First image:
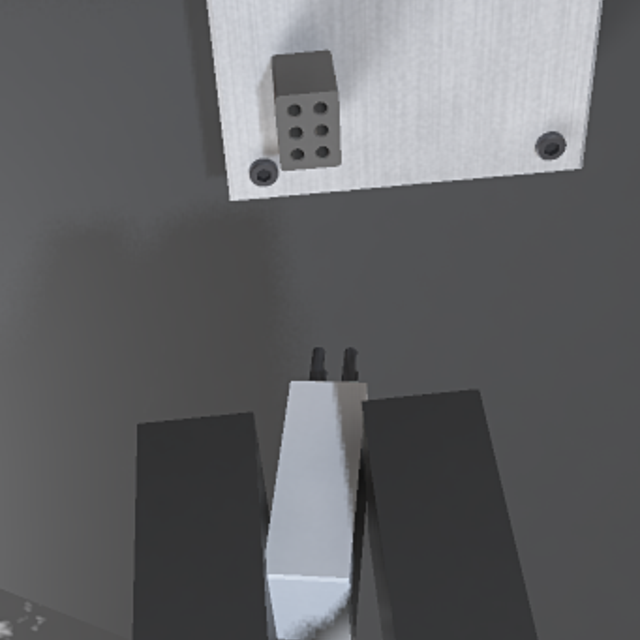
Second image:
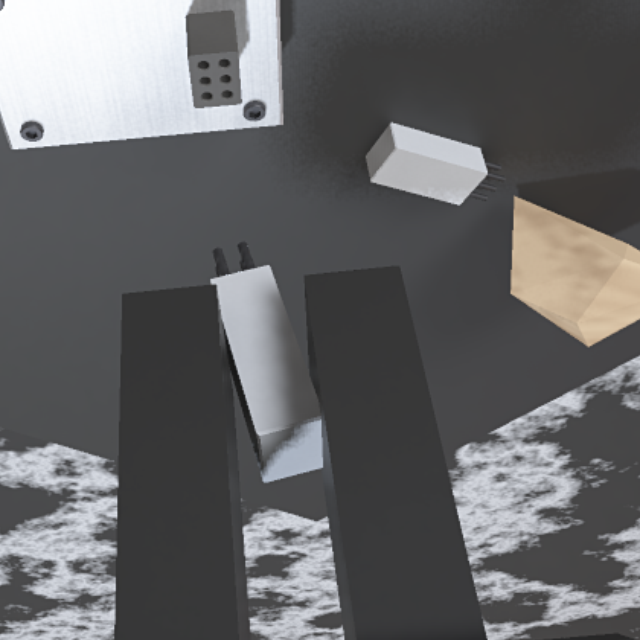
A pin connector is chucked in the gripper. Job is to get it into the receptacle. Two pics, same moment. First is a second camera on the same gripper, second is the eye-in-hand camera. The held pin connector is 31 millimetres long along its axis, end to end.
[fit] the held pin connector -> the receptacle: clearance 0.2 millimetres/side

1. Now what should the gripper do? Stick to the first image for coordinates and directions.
Tilt the pin connector's rear end 10° to the right and 3° toward the viewer, pivoting on its tip. Move the pin connector 0.6 mm to the right and 4.1 mm toward the viewer. Then slide it straight in.
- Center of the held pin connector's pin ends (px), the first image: [336, 372]
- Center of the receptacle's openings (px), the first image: [309, 132]
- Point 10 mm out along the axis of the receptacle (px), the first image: [315, 174]
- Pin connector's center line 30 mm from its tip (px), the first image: [310, 606]
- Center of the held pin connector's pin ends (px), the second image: [232, 264]
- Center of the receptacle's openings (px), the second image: [215, 80]
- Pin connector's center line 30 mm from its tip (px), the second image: [291, 447]
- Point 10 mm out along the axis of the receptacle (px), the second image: [218, 121]
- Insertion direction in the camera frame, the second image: [-0.05, -0.77, 0.63]
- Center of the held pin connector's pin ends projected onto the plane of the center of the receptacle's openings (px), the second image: [215, 62]
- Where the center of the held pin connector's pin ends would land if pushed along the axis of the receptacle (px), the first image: [307, 157]
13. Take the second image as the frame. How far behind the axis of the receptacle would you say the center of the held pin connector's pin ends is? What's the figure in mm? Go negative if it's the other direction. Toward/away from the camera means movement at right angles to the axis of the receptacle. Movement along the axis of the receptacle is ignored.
-4.1
